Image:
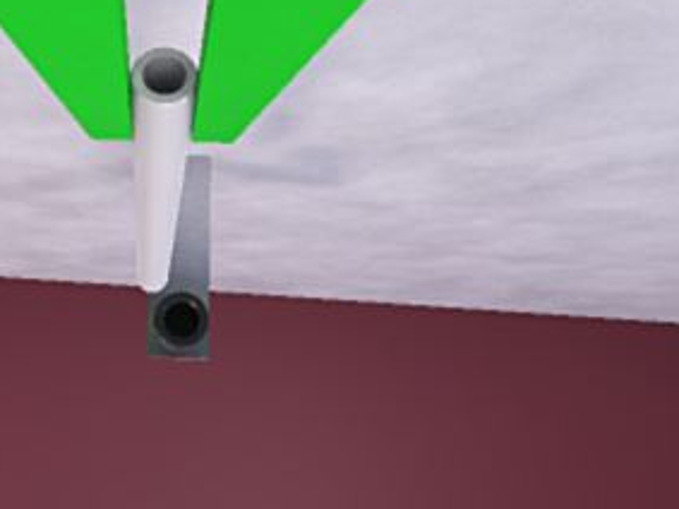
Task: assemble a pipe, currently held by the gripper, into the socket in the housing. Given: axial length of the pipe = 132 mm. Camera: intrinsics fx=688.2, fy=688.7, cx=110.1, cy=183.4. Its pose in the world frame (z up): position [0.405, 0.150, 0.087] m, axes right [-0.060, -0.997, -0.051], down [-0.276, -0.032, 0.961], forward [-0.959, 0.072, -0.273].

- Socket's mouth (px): (181, 319)
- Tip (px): (152, 277)
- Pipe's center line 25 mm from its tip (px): (153, 257)
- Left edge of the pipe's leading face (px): (137, 277)
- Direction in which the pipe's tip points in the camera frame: [0.04, 0.35, 0.93]
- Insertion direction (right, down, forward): [0.06, 0.28, 0.96]
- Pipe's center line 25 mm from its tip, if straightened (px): (152, 264)
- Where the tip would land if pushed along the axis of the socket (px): (152, 278)
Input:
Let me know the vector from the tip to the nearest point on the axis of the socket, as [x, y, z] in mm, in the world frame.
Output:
[0.0, -10.0, 12.8]
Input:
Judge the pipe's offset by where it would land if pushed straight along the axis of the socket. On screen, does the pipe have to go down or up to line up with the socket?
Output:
Down
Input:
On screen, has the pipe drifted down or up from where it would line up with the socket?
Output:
Up
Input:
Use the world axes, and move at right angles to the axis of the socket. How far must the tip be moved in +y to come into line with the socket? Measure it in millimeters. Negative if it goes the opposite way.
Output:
-10.0
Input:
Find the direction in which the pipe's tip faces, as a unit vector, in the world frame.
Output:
[-1.00, 0.01, 0.08]
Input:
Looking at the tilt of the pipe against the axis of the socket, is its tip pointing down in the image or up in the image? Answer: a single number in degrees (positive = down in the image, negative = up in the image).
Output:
+4.6
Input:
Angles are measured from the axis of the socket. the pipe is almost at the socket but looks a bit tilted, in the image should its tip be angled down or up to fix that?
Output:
its tip should be angled up.
